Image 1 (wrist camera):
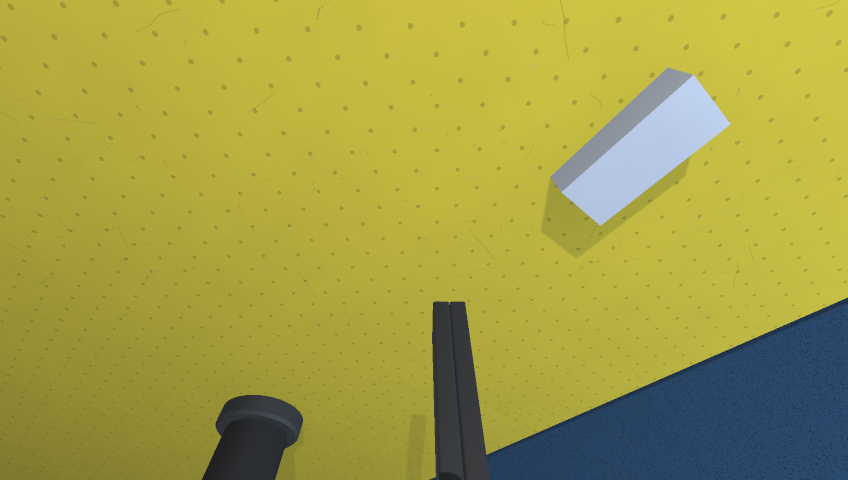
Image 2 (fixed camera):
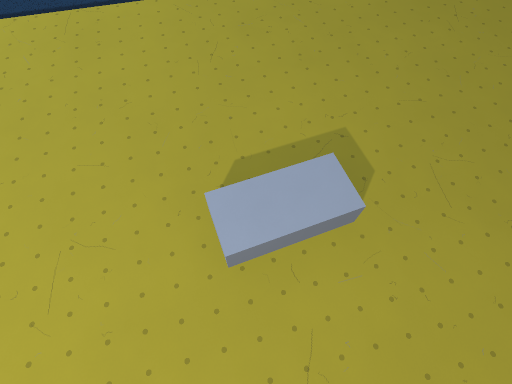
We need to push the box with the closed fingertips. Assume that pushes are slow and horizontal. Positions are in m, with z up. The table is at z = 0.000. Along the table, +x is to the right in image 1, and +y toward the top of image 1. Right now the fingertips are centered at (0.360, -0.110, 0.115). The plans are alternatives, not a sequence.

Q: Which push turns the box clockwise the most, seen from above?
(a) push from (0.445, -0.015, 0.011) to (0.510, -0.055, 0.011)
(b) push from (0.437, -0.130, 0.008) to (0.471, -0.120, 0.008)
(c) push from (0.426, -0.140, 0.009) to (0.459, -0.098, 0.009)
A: (a)

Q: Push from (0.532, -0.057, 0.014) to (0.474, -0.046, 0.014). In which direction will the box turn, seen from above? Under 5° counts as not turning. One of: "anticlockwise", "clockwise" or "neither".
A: anticlockwise

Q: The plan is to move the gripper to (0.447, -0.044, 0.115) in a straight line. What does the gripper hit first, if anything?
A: Nothing

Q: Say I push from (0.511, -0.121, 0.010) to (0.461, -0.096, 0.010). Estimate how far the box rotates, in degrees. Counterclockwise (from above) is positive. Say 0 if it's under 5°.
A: -36

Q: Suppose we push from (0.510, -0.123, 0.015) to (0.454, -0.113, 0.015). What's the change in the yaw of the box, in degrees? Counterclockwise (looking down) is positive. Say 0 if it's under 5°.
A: -29

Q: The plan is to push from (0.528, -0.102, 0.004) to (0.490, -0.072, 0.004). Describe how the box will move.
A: It slides, and turns counterclockwise by about 25° (seen from above).

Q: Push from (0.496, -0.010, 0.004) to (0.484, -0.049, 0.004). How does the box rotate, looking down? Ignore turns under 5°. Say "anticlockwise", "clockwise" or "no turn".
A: no turn

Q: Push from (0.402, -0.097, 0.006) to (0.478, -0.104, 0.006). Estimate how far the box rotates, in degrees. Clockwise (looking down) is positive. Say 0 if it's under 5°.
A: -37

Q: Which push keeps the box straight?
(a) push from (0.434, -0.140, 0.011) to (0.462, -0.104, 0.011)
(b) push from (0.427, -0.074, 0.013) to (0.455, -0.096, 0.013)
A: (a)
